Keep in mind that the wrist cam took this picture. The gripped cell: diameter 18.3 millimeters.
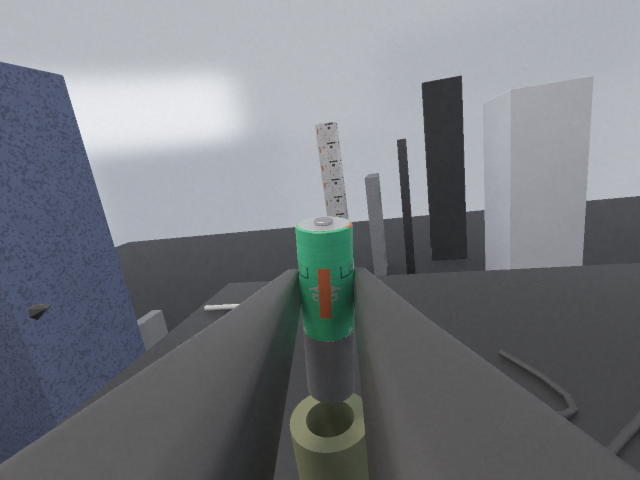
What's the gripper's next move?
Tilt the gripped cell's tail end 4.5 deg left and 5.4 deg away from the camera, pivoting on its leading end. Shift the gripped cell 2 mm left and 3 mm toward the camera. Then guide it straight in.
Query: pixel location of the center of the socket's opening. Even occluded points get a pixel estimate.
(330, 417)
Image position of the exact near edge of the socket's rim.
(332, 437)
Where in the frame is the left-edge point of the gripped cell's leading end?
(307, 388)
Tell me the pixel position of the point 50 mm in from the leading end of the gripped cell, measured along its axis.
(325, 266)
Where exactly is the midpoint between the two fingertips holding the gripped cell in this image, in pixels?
(326, 284)
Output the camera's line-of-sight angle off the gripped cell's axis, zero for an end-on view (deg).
47.0 deg
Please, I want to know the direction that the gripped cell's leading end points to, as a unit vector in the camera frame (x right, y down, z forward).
[0.05, 0.94, 0.33]
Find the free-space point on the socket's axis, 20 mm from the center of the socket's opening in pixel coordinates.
(323, 372)
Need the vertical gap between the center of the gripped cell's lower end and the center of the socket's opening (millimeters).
12 mm
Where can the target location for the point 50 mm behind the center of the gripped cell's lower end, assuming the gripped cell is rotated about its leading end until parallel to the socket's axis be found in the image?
(313, 262)
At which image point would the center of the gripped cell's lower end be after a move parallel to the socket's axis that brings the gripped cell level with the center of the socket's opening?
(335, 410)
